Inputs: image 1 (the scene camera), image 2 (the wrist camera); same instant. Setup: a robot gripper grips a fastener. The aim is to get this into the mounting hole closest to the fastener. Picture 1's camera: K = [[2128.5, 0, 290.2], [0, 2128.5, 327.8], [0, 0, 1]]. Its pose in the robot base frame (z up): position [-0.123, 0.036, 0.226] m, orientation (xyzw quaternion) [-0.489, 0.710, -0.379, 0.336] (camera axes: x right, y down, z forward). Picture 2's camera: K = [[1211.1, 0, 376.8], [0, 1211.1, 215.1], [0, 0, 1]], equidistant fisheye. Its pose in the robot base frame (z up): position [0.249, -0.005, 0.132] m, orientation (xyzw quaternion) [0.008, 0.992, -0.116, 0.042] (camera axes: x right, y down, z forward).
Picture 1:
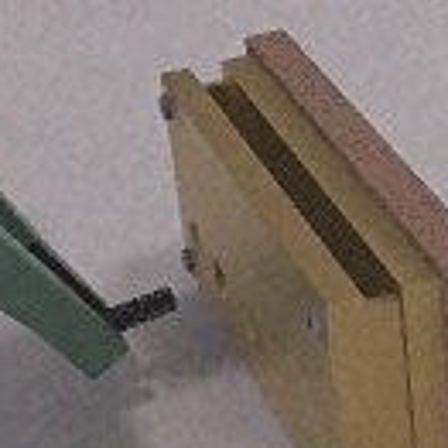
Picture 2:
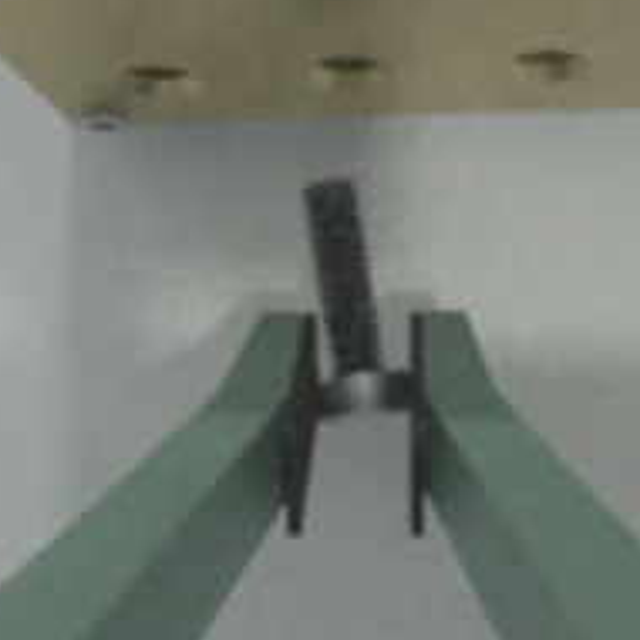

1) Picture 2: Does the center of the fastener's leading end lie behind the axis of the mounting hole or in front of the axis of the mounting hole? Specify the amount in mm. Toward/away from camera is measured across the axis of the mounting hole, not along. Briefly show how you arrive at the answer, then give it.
Picture 2: leading end at (328, 183), mounting hole at (348, 73)
Picture 1: leading end at (171, 298), mounting hole at (220, 277)
Let g be the gap along the axis, d the offset away from picture 2's camera, and s the offset to the right in picture 2
s ≈ -1.9 mm
In picture 2 it looks 10.9 mm out along the axis: 0.94 g + 0.34 d = 10.9
In picture 1 it looks 1.8 mm across the axis (down is positive): 0.82 d + 0.57 s = 1.8
Solving: g = 10.3 mm, d = 3.5 mm
Final answer: Behind, 3.5 mm
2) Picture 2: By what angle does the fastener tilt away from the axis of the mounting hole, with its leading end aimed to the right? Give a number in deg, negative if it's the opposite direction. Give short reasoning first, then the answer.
Leading end at (328, 183)
20 mm back along its center line: (361, 383)
If it were straight, that would be at (328, 385)
The difference has a component of 33.1 px to the right
At about 10.38 px/mm, that's 33.1 / 10.38 = 3.2 mm
Its tail end leans asin(3.2 / 20) = 9° that way, so its leading end points to the left
Final answer: -9
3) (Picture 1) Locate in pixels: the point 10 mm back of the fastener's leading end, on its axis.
(128, 315)
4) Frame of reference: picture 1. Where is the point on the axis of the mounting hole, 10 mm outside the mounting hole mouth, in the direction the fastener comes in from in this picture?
(173, 289)
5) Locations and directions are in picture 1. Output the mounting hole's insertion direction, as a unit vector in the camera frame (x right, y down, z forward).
[0.95, -0.23, 0.21]
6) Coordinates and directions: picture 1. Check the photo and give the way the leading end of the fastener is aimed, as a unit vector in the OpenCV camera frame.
[0.88, -0.36, 0.30]
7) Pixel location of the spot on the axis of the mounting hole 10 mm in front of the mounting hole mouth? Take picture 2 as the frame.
(348, 171)
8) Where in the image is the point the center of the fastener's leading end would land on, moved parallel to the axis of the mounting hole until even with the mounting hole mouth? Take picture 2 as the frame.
(328, 85)
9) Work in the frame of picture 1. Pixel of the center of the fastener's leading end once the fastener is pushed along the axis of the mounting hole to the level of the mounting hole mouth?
(219, 286)
